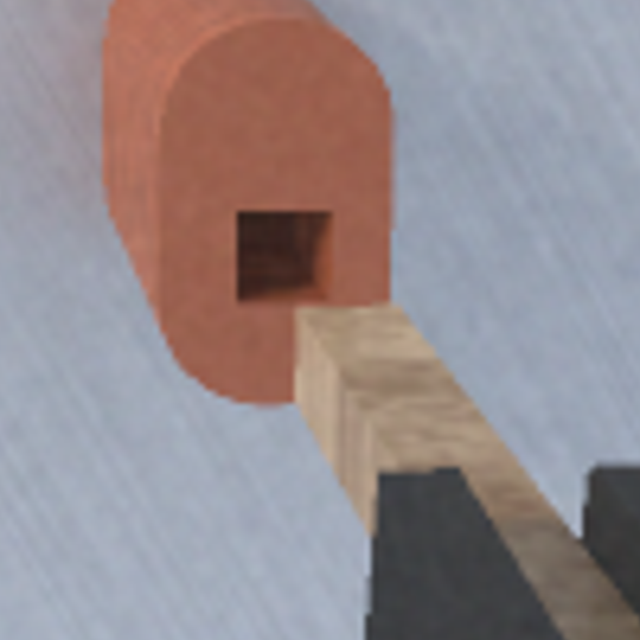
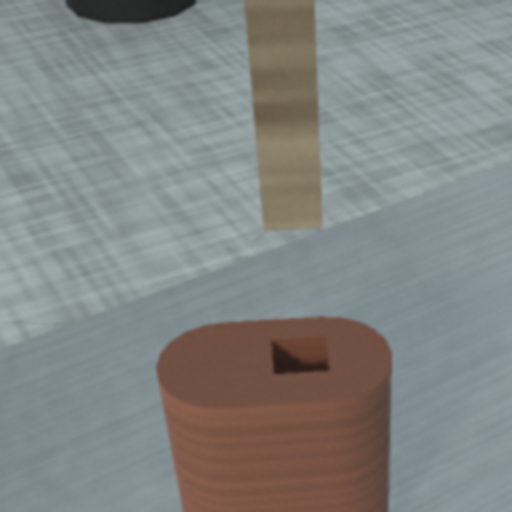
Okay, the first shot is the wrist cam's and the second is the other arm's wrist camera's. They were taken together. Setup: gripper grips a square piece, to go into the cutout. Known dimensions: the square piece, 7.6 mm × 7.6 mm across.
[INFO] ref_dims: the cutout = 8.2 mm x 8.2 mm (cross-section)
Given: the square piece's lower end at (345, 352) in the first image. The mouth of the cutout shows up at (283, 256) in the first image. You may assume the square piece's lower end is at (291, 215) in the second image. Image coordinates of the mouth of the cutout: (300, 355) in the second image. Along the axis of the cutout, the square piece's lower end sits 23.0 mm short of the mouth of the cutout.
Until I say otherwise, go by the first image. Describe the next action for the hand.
It's lined up and straight, so push it straight in.
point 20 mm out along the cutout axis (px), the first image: (337, 338)
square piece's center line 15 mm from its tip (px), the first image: (395, 429)
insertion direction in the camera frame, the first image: [-0.01, -0.19, 0.98]
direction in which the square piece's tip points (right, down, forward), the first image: [-0.01, -0.19, 0.98]
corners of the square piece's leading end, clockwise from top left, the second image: (265, 203), (315, 200), (319, 227), (266, 230)
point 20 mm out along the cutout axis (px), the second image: (292, 235)
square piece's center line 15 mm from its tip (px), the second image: (285, 103)
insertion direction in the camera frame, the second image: [-0.01, 0.70, 0.72]
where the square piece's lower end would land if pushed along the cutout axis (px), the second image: (300, 355)
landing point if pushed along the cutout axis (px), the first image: (283, 256)
